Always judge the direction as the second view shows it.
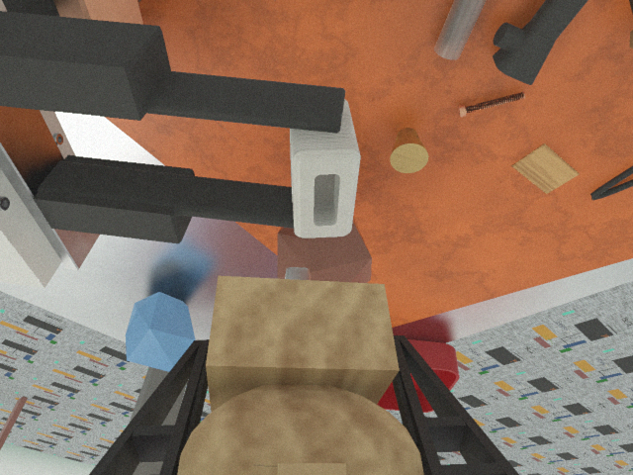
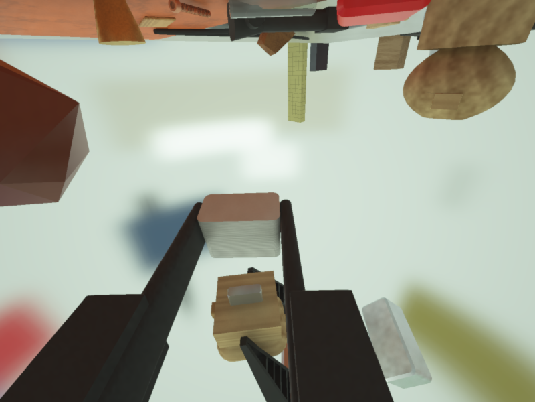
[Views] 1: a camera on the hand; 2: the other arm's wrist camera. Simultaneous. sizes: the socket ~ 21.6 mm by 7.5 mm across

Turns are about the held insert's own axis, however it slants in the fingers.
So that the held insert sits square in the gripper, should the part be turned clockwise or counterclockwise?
clockwise
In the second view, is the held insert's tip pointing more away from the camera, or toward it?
toward
